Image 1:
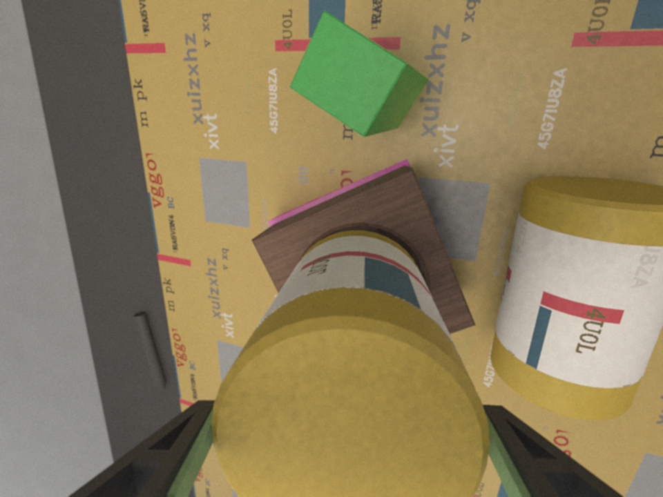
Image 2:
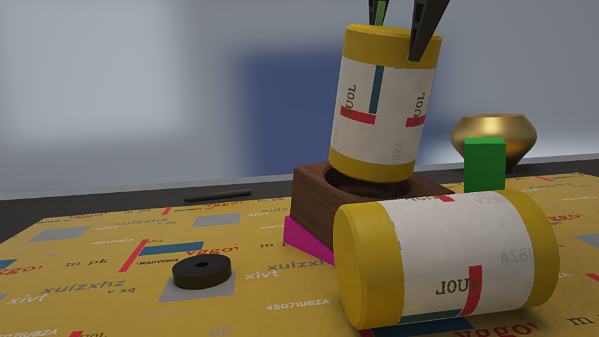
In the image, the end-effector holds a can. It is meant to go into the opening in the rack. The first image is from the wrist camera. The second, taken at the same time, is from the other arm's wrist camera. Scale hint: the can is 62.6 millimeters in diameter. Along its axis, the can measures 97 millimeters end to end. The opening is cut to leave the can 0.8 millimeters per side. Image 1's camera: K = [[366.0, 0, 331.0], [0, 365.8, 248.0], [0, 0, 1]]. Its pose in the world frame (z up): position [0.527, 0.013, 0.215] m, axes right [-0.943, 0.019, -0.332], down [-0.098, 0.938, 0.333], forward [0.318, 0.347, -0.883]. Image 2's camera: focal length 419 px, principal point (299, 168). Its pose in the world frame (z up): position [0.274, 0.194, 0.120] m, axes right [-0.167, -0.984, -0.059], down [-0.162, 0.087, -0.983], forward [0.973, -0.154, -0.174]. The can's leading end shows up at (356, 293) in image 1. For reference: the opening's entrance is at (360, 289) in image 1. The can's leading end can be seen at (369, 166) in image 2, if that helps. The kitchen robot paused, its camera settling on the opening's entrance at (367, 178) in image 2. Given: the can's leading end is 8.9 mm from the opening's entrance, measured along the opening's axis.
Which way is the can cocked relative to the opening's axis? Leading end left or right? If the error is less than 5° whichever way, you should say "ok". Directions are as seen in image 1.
ok

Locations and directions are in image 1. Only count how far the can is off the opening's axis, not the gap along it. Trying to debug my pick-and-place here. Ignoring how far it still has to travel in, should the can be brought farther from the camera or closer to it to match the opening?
Farther

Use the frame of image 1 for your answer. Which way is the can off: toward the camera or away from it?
Toward the camera, 1.0 mm.

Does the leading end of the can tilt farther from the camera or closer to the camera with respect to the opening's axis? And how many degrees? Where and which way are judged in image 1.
Farther, 1°

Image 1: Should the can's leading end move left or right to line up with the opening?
Right

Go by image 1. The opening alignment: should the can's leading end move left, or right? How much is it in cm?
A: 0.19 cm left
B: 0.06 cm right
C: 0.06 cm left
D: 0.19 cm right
D

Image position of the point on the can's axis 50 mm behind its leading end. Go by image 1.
(352, 345)

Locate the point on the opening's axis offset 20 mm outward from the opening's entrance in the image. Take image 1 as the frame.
(359, 305)

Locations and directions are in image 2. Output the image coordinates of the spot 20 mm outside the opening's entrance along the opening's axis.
(371, 153)

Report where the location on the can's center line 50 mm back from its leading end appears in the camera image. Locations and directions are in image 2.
(381, 100)

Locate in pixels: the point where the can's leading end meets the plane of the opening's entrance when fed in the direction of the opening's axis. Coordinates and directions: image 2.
(368, 177)

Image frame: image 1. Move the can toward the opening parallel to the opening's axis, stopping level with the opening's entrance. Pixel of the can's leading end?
(357, 287)

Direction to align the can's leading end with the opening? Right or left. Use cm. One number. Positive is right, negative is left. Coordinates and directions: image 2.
-0.03
